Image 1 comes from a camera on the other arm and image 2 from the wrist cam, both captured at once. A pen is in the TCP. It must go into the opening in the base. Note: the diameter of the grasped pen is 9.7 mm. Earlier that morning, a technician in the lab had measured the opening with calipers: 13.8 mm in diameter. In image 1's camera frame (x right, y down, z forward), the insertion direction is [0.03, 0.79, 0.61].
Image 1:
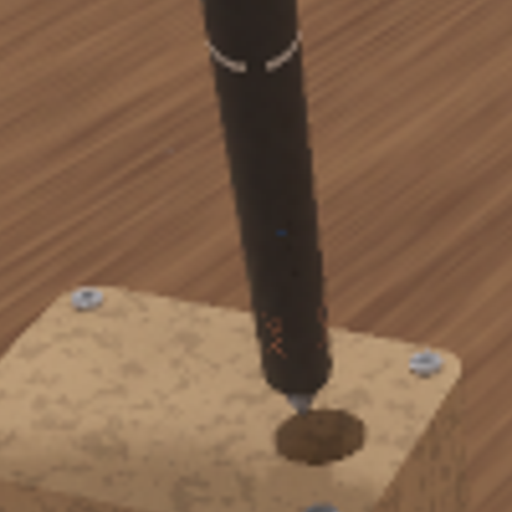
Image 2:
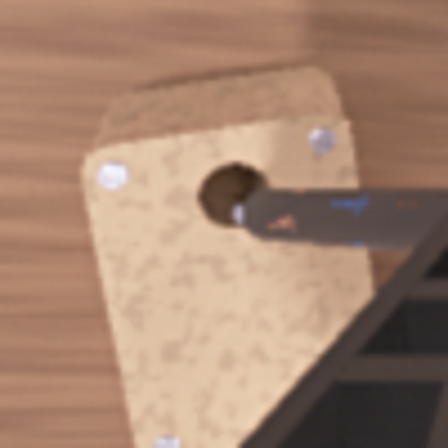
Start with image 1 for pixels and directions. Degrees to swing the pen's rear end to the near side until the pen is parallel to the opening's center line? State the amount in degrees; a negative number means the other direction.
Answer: -28
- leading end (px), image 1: (303, 414)
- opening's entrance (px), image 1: (319, 436)
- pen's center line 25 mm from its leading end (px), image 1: (292, 332)
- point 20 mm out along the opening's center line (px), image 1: (308, 321)
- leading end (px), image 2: (233, 213)
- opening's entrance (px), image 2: (235, 195)
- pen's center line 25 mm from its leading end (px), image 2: (289, 215)
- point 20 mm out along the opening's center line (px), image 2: (234, 230)
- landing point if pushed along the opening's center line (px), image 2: (233, 208)
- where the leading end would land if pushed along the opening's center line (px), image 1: (305, 430)

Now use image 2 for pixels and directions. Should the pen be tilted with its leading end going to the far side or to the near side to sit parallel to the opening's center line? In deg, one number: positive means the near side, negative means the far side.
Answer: 17

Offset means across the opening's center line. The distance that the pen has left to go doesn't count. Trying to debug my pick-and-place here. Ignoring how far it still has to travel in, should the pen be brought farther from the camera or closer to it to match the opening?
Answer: Closer

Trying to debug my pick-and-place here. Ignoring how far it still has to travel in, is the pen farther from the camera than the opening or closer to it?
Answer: Farther
